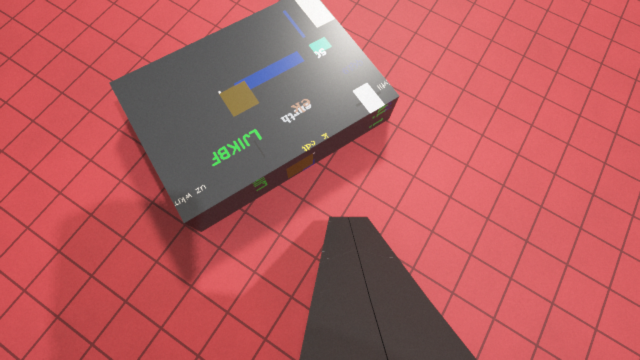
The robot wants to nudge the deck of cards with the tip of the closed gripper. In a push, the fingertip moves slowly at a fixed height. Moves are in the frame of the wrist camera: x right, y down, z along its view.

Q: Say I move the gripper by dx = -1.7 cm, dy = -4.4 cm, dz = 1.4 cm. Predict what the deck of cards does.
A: It slides, and turns counterclockwise by about 15° (seen from above).

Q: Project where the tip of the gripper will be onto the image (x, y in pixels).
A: [297, 109]

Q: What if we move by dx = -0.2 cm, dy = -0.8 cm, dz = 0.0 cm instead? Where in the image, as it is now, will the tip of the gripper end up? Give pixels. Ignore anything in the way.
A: [340, 210]
